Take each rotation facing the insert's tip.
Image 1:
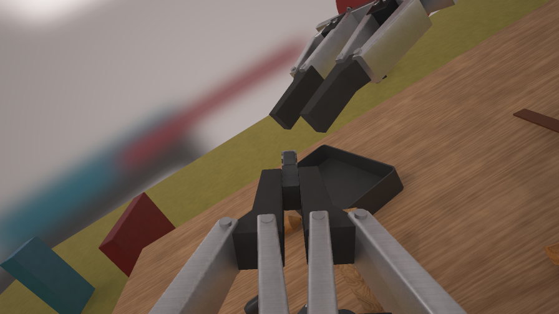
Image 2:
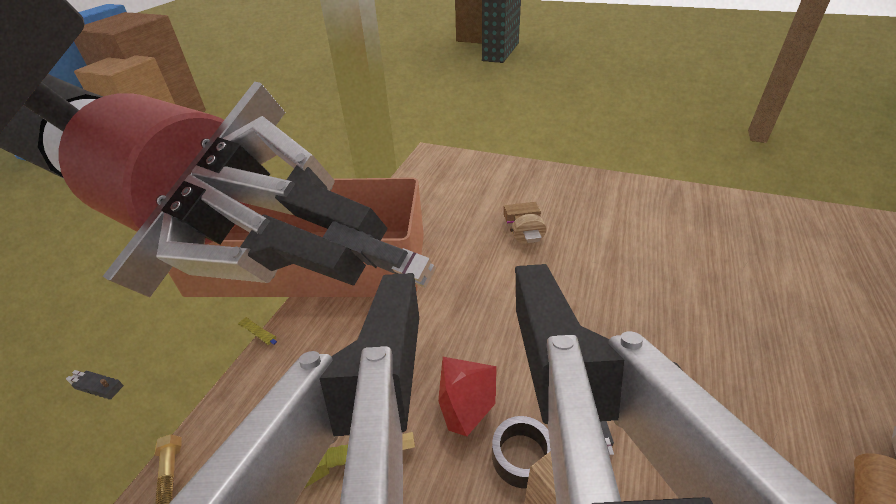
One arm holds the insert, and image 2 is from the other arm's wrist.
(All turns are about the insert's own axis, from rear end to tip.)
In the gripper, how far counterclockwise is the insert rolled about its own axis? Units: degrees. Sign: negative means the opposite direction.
0
